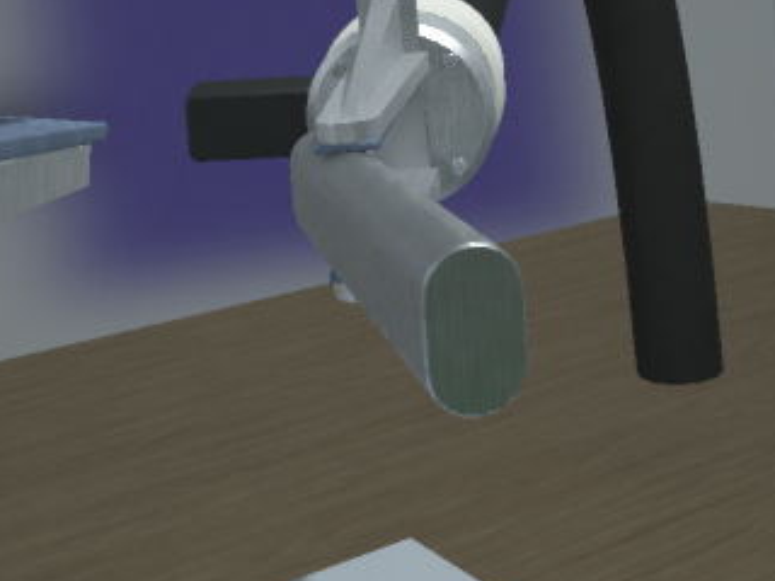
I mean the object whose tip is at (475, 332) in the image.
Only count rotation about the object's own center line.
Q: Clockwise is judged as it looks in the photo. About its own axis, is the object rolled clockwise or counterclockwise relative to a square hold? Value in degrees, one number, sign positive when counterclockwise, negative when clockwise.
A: -2
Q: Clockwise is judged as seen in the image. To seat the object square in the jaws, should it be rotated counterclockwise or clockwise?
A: Counterclockwise
